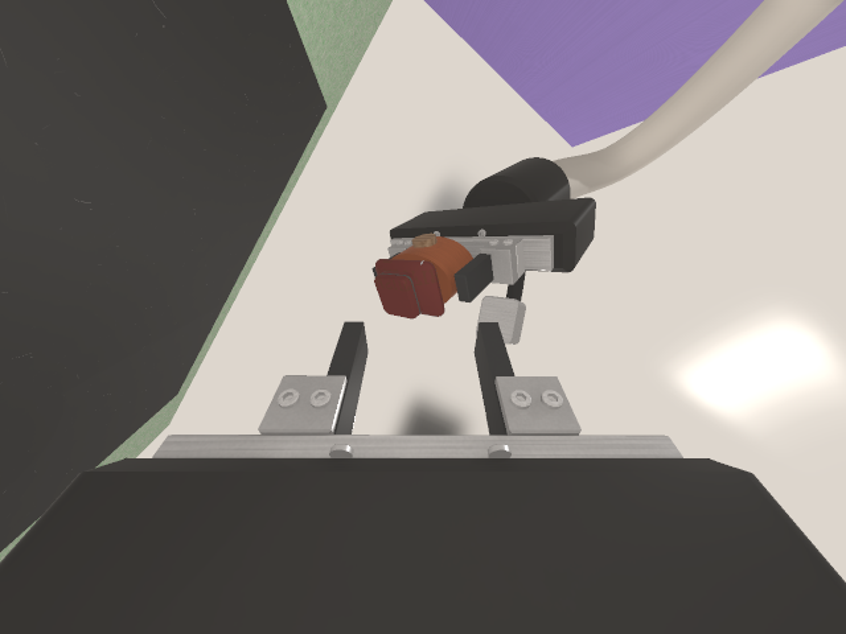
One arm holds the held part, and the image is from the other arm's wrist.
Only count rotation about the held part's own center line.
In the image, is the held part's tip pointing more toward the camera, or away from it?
Toward
